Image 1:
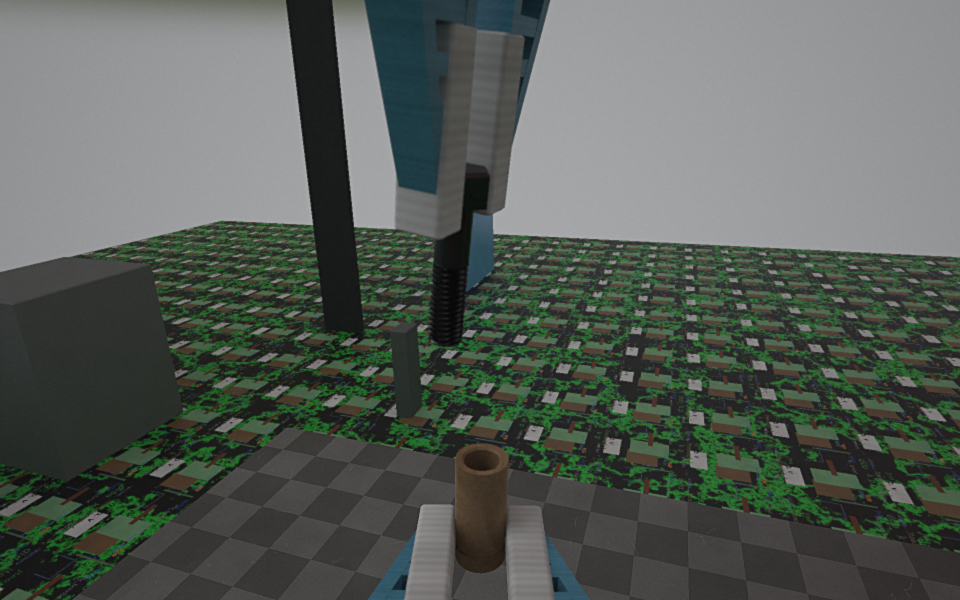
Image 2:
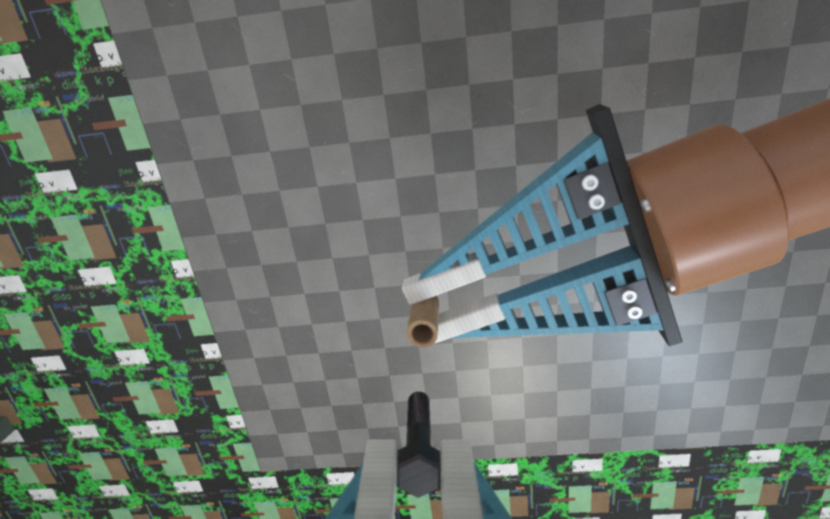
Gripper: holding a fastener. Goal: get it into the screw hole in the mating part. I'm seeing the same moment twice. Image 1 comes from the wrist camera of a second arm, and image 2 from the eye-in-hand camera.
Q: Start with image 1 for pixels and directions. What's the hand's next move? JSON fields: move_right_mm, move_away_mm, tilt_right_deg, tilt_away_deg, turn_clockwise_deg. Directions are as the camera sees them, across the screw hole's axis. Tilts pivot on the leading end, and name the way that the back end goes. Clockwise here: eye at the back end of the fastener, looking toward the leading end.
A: {"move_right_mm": 8.9, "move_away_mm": -4.3, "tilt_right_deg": -4, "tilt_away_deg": 6, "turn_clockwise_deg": 0}
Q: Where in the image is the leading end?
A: (445, 339)
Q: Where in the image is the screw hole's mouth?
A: (481, 458)
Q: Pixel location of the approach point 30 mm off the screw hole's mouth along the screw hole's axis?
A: (484, 343)
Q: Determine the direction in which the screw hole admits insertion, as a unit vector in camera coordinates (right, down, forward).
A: [-0.02, 0.95, 0.32]
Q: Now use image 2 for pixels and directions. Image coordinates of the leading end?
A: (418, 400)
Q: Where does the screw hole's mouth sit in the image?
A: (422, 334)
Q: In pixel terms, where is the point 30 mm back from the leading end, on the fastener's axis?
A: (418, 455)
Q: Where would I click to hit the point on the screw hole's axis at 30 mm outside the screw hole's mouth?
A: (417, 378)
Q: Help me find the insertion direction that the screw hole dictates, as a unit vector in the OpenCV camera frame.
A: [0.05, -0.37, 0.93]
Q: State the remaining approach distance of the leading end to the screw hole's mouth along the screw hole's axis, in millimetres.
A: 29.2 mm
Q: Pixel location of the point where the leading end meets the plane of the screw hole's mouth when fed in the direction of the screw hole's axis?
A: (422, 354)
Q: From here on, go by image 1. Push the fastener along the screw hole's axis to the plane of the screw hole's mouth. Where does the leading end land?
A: (445, 448)
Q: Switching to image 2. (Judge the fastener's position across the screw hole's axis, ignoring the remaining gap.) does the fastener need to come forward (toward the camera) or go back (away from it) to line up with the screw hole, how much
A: forward, 9.8 mm
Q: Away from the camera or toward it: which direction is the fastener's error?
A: Away from the camera.
